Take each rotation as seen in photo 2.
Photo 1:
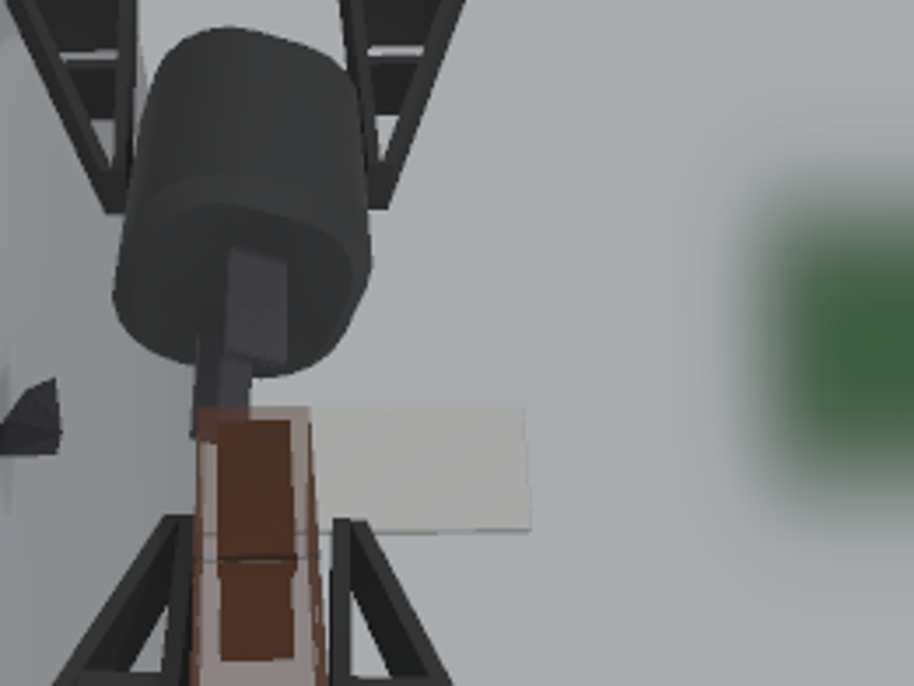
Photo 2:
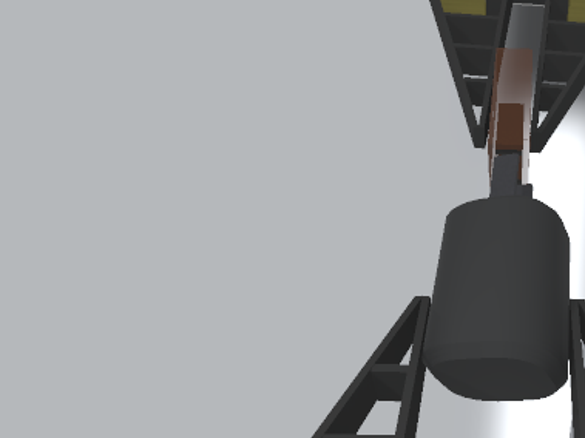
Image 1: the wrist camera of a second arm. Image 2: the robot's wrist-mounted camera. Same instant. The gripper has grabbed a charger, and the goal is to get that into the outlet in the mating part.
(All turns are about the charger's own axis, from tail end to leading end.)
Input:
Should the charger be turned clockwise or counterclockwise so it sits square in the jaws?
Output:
clockwise

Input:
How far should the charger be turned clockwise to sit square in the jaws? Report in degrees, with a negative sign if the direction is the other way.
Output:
18
